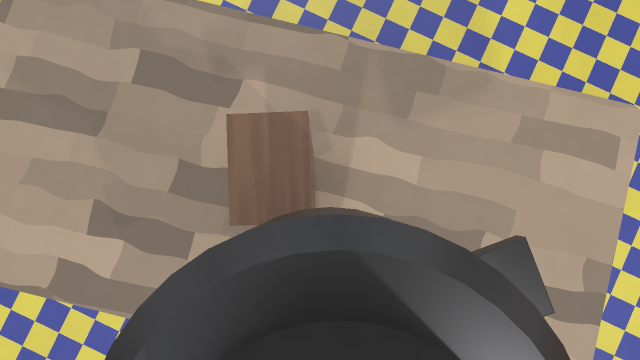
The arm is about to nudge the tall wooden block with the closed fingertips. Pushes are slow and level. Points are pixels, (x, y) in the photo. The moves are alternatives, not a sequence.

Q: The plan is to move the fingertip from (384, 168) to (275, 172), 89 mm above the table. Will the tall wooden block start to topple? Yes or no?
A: Yes

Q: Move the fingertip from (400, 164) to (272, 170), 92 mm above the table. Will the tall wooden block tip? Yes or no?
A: Yes
